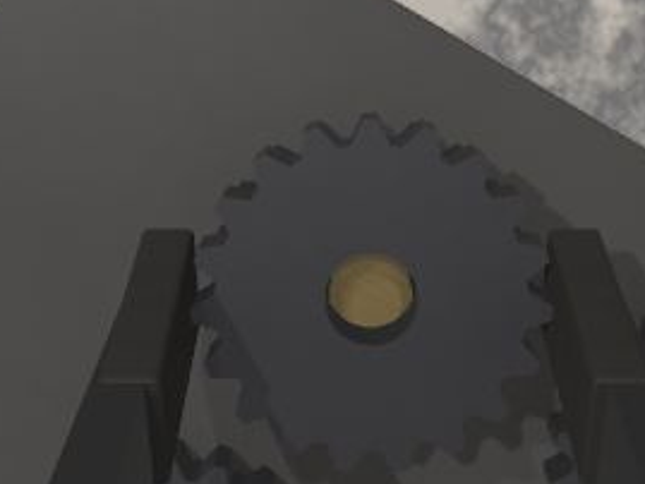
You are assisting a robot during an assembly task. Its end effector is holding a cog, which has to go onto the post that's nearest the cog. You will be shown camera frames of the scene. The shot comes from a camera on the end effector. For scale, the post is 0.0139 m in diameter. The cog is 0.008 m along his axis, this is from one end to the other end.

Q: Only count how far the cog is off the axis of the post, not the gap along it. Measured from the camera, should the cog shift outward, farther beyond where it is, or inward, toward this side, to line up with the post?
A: Outward

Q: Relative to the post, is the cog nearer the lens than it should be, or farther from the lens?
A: Nearer

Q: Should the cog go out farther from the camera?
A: Yes
